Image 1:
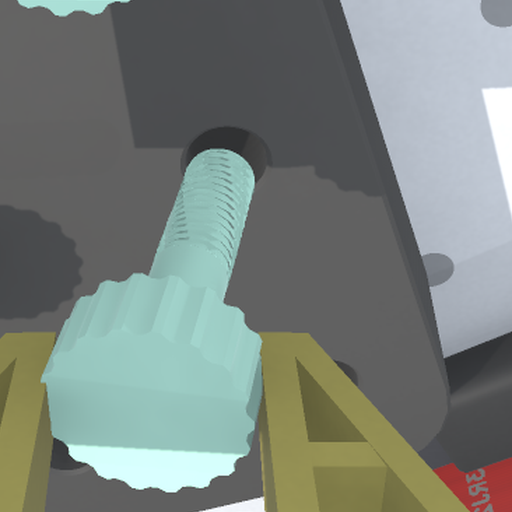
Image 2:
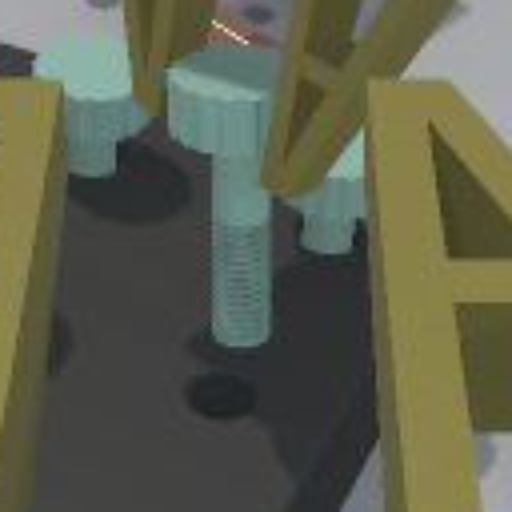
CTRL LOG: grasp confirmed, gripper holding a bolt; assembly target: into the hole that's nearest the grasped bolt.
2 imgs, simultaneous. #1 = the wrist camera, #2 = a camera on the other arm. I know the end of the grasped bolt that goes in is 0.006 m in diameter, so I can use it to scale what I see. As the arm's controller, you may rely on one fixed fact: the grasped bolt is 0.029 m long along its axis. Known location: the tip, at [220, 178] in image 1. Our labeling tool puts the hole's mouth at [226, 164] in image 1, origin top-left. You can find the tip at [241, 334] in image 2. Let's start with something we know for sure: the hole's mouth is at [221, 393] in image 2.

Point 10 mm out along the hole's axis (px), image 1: [228, 236]
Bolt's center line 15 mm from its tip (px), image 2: [241, 204]
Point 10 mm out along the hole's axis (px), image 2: [228, 320]
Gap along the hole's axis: 6 mm
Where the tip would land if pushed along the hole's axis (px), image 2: [237, 377]
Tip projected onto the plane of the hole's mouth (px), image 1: [219, 136]
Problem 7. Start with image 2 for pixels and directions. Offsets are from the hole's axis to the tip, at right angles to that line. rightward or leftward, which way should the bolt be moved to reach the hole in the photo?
leftward
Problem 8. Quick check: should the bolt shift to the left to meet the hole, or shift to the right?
It should shift to the left.
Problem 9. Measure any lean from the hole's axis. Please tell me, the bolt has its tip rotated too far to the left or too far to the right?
Too far to the right.
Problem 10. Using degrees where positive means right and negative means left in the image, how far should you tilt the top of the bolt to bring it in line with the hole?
5°
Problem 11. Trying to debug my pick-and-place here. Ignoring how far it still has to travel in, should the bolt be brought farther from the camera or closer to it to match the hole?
Closer
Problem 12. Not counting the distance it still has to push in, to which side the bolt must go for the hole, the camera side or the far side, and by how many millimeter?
To the camera side, 3 mm.
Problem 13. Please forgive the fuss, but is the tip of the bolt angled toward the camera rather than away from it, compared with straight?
Yes
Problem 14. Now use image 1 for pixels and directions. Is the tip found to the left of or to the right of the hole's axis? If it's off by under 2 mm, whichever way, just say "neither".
neither
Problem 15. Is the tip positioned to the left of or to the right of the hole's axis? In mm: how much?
0 mm
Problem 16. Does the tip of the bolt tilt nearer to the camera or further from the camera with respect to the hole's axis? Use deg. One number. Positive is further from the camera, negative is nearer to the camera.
5
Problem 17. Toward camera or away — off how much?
3 mm toward the camera.
